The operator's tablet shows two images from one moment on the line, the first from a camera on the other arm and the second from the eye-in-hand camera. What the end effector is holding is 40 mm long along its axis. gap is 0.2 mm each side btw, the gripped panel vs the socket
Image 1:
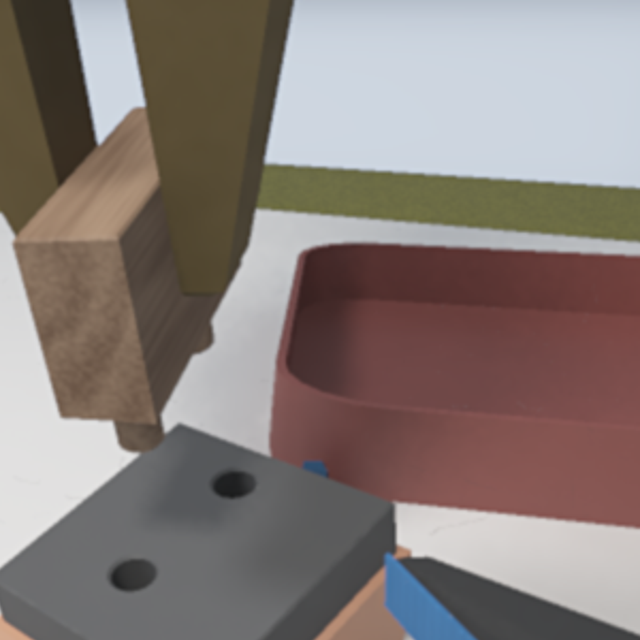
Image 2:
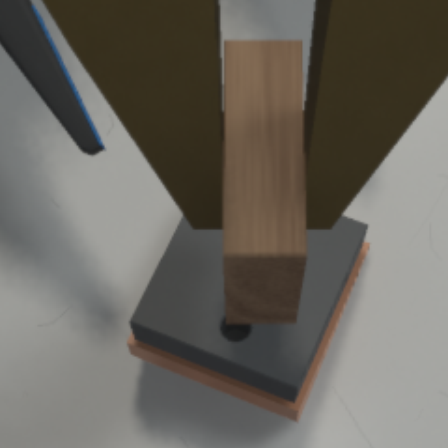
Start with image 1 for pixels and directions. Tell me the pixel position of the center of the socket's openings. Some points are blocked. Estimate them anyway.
(185, 525)
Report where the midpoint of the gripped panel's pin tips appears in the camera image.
(169, 390)
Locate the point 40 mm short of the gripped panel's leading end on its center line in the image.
(125, 162)
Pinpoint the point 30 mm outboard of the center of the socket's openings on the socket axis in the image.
(157, 388)
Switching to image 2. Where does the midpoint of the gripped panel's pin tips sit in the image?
(259, 252)
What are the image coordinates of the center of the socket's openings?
(255, 283)
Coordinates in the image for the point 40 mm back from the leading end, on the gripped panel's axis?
(264, 142)
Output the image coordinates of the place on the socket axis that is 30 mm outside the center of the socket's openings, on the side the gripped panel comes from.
(257, 222)
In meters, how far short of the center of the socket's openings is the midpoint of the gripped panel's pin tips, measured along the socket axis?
0.0258 m
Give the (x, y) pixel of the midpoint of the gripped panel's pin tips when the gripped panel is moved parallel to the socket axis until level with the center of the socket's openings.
(257, 301)
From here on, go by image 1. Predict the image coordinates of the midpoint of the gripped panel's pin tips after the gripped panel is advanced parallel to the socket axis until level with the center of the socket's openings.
(191, 506)
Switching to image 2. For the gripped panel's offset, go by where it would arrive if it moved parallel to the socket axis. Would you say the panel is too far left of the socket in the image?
No
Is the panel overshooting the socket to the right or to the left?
right
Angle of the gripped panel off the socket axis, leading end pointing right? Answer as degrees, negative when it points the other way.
0
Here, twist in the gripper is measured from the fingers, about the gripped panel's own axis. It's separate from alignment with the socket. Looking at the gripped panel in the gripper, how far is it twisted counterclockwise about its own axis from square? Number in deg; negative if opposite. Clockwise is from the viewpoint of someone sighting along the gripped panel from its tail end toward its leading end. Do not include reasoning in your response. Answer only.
0
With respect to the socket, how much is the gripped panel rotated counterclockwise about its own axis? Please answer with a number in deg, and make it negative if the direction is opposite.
+23
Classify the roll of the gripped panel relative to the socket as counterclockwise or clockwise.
counterclockwise
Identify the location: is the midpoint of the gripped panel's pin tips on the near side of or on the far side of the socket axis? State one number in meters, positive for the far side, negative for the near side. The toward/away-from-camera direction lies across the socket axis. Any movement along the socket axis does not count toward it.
-0.0053
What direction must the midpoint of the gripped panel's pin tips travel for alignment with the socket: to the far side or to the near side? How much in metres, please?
far side, 0.0053 m
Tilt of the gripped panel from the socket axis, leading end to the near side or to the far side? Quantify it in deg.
0°
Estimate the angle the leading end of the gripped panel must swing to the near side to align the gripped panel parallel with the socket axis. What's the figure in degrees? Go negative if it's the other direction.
0
